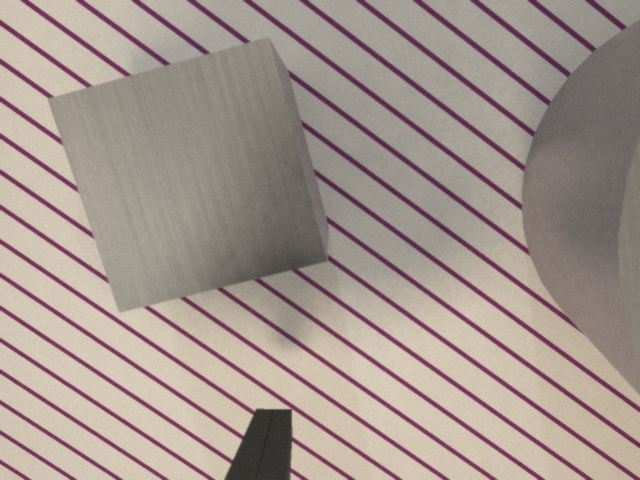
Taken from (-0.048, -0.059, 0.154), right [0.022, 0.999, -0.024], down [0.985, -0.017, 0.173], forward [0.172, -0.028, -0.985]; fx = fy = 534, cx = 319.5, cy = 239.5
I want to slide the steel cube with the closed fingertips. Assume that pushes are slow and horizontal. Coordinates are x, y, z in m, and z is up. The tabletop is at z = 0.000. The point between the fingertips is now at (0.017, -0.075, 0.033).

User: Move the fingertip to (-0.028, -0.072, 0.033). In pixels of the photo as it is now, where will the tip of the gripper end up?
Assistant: (280, 237)

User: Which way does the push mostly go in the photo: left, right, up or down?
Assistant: up

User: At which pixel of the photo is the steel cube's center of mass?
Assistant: (214, 175)

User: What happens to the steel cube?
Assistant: It slides, and turns counterclockwise by about 10° (seen from above).

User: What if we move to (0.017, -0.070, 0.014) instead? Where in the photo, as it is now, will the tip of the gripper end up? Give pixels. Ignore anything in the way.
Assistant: (297, 385)
